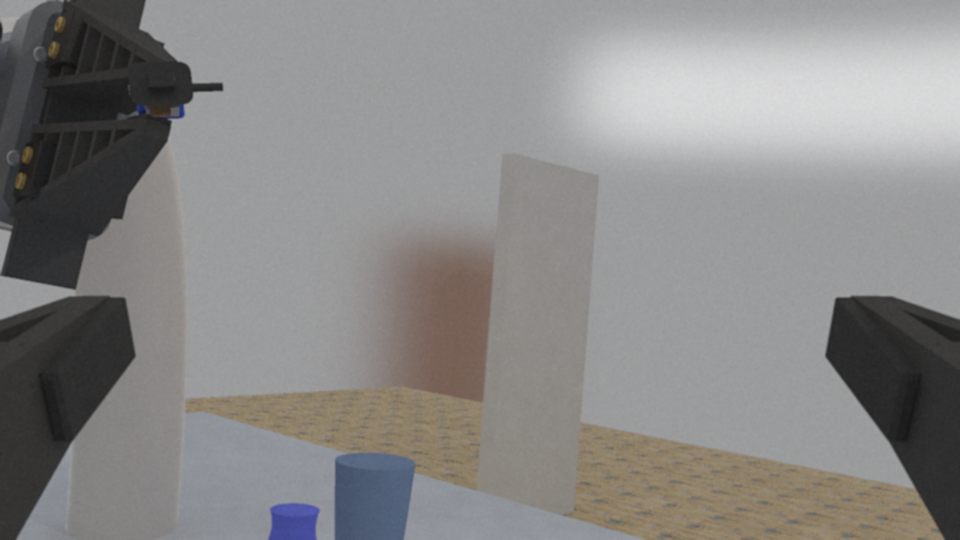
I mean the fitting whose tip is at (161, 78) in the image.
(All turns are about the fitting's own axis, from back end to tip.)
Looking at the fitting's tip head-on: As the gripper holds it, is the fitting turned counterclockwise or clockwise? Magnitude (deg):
18° counterclockwise
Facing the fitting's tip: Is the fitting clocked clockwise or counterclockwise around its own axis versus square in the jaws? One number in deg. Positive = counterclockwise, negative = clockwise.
+18
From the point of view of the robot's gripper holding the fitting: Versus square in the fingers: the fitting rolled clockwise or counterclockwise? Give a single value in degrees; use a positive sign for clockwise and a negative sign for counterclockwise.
+18
